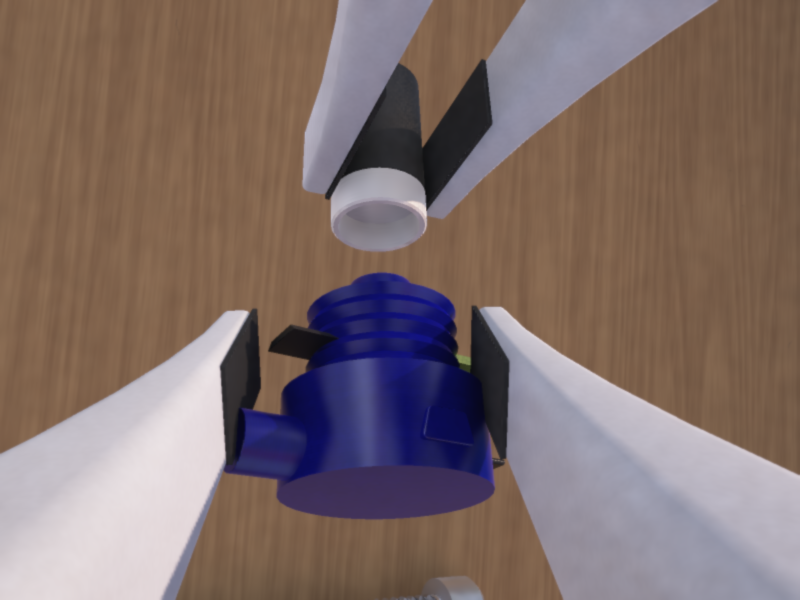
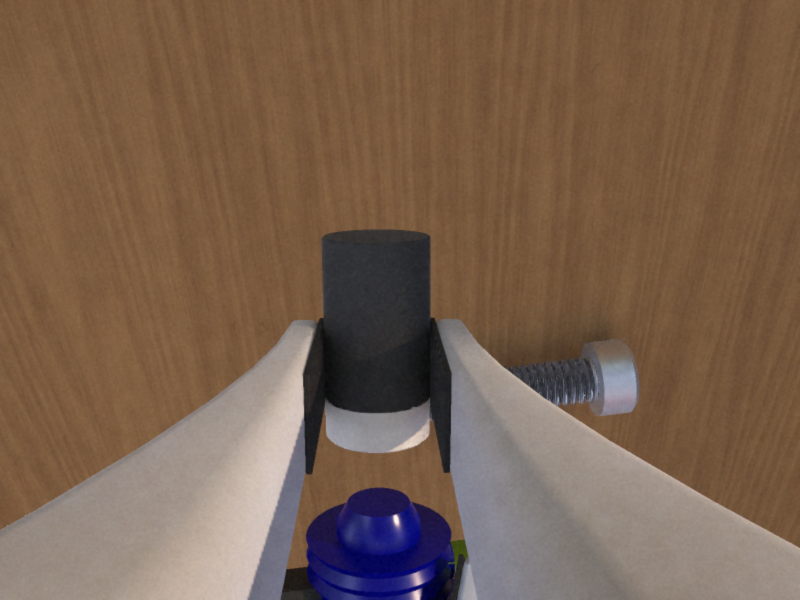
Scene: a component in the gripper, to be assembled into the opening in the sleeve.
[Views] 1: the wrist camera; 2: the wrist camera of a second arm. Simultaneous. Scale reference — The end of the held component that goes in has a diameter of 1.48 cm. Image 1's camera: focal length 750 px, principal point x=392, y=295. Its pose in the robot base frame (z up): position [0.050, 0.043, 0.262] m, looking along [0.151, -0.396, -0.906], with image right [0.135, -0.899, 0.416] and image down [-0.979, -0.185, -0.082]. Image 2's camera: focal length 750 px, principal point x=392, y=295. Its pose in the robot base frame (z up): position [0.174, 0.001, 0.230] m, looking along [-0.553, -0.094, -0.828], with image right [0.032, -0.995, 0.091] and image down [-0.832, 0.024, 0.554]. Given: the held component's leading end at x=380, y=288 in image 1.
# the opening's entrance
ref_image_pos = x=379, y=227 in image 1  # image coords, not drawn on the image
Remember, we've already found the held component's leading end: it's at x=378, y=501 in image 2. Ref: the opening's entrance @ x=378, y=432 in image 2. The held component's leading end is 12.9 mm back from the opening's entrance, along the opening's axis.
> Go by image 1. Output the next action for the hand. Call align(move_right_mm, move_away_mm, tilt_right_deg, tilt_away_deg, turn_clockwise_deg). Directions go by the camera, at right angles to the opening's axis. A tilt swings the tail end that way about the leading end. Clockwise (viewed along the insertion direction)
align(0.0, 0.0, 0, 0, 0)
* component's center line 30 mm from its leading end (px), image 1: x=384, y=454
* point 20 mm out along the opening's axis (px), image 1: x=381, y=324
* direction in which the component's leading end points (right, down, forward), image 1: [-0.03, -0.88, 0.48]
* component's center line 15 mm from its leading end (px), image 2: x=379, y=578
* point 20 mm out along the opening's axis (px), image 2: x=378, y=538
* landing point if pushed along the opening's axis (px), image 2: x=378, y=432
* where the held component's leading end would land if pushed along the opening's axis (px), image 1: x=379, y=227
